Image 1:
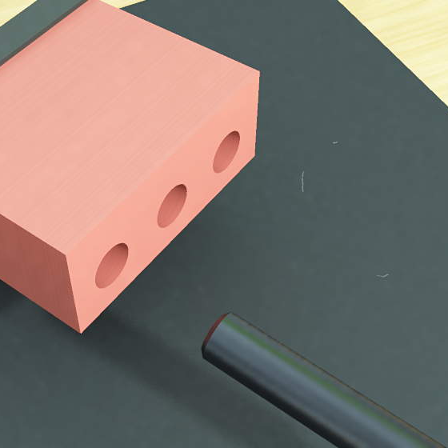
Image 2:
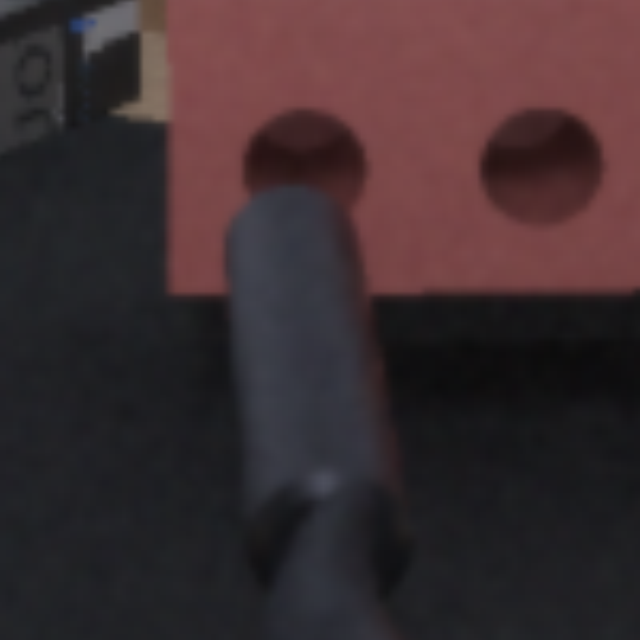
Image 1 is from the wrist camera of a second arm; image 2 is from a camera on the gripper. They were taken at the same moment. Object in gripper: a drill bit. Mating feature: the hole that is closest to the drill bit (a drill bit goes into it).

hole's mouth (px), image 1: (112, 265)
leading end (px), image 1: (213, 332)
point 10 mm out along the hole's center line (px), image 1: (144, 286)
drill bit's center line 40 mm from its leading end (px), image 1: (375, 437)
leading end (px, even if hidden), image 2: (291, 243)
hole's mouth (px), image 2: (304, 169)
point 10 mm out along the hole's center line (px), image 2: (306, 196)
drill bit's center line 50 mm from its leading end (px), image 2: (325, 505)
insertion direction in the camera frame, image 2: [-0.04, -0.11, 0.99]
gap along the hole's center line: 30.7 mm
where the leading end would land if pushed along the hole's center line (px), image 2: (288, 156)
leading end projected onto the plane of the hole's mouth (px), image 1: (107, 266)

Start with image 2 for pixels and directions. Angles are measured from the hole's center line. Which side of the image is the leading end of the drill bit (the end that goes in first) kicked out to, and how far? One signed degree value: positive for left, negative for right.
2°

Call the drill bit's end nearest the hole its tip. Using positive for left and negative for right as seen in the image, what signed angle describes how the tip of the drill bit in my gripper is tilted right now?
2°

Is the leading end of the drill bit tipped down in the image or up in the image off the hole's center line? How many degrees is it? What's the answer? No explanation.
up, 7 deg

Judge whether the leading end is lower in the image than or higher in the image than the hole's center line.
higher

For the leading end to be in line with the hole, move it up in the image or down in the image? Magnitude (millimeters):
down, 1.3 mm
